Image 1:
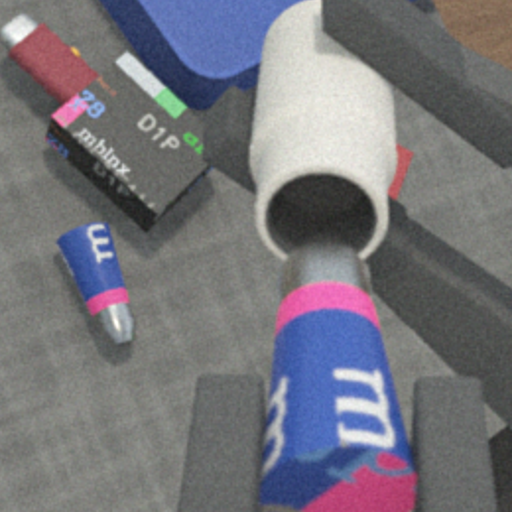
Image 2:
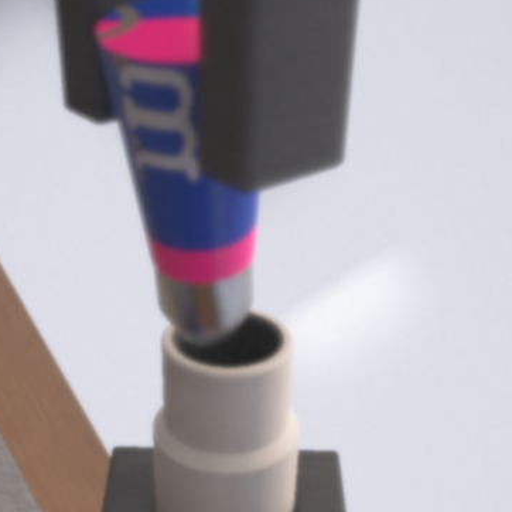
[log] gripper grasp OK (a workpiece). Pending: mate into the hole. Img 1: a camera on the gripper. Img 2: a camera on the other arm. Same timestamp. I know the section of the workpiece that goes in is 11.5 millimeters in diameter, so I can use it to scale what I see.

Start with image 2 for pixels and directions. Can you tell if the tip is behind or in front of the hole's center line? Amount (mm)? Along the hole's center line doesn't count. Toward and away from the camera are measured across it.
2.1 mm in front

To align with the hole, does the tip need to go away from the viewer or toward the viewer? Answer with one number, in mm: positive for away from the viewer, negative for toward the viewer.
2.1

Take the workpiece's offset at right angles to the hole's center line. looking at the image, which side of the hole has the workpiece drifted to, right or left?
left

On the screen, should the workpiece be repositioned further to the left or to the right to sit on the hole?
It should be repositioned further to the right.

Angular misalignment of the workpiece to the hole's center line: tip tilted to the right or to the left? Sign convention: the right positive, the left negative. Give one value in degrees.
3

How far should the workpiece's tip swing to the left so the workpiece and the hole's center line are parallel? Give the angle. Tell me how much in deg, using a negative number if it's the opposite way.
3

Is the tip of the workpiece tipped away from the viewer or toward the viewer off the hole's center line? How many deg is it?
8 deg away
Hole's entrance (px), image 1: (321, 220)
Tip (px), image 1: (321, 252)
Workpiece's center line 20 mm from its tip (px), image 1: (330, 373)
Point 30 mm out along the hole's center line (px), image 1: (315, 379)
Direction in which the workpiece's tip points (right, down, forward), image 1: [-0.07, -0.72, 0.69]
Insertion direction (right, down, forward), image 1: [0.00, -0.62, 0.79]
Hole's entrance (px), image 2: (227, 337)
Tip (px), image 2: (208, 328)
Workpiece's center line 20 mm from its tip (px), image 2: (197, 183)
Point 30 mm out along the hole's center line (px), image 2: (232, 97)
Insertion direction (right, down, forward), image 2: [-0.02, 0.82, 0.57]
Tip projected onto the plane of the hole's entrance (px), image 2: (207, 346)
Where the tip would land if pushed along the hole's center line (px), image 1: (321, 241)
